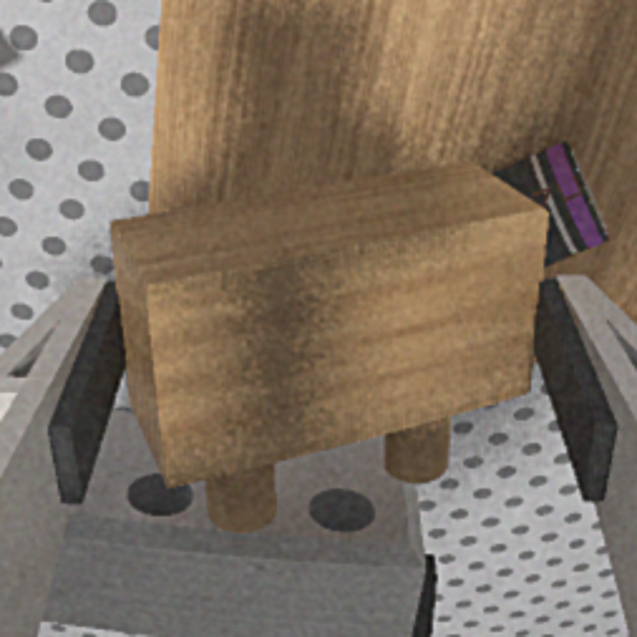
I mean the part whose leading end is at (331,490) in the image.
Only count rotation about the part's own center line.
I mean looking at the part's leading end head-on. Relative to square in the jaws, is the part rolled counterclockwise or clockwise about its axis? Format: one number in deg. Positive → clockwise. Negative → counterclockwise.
23.0
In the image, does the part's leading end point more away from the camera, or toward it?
away
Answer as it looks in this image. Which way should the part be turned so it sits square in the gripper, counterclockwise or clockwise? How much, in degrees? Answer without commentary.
23.0° clockwise
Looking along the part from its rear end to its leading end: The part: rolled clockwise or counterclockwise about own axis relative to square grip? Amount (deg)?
23.0° counterclockwise
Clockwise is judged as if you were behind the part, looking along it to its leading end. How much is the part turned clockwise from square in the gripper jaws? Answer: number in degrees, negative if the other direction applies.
-23.0
